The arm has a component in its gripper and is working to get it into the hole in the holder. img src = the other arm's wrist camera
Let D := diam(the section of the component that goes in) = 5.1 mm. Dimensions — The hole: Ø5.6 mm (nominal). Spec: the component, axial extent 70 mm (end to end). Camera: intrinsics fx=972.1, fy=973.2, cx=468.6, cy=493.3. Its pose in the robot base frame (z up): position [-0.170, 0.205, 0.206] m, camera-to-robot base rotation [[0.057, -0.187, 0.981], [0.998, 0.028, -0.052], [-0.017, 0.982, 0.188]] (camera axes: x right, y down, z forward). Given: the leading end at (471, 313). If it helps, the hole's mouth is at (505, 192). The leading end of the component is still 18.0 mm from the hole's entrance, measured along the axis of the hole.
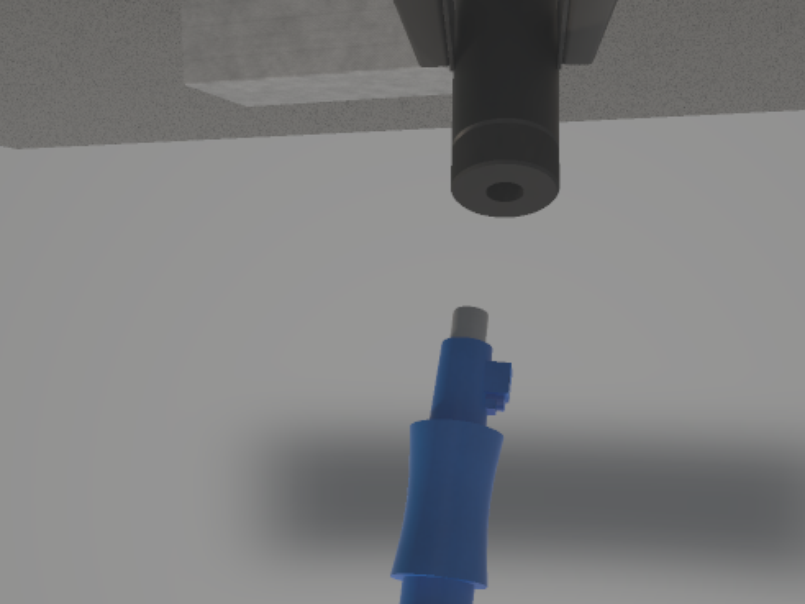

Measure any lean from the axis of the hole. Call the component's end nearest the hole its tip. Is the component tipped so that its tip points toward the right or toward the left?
Its tip points toward the right.
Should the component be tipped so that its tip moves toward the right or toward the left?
Its tip should move toward the left.
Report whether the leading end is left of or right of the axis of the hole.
Left
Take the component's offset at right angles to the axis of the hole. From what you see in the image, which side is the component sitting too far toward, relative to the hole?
The left
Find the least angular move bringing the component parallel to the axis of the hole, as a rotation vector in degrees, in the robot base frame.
[-5, 0, -2]
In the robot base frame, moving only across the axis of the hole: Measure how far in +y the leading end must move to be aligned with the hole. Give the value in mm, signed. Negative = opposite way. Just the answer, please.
4.8
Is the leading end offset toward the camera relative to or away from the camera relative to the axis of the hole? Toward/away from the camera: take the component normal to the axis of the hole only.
Away
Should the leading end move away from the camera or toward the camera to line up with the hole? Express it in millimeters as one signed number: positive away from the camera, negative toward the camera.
-1.8
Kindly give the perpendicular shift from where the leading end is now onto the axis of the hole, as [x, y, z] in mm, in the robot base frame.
[-1.5, 4.8, -0.8]
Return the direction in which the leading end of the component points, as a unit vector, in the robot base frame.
[0.39, 0.08, -0.92]
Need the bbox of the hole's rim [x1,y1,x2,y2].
[485, 182, 524, 201]
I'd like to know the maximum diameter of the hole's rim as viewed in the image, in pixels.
38
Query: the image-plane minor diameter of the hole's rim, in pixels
20
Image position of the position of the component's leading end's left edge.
(453, 311)
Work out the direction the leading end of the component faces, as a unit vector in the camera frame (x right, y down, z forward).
[0.11, -0.97, 0.20]
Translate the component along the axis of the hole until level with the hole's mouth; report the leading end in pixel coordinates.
(472, 198)
